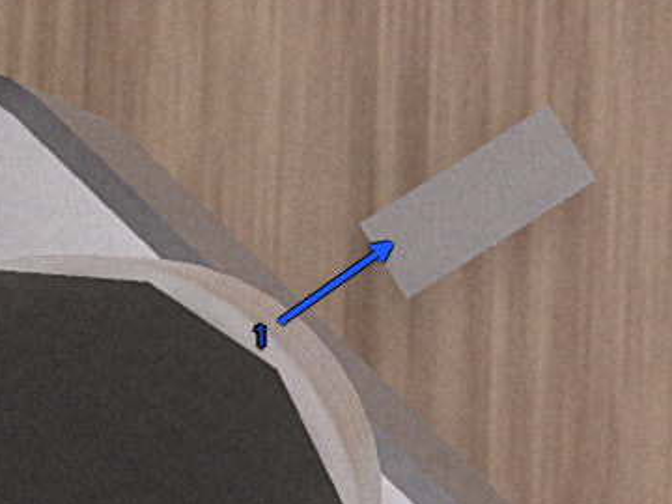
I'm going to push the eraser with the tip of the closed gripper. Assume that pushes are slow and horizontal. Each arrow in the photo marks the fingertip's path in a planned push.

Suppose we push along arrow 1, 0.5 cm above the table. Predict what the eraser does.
It slides along with almost no turn.
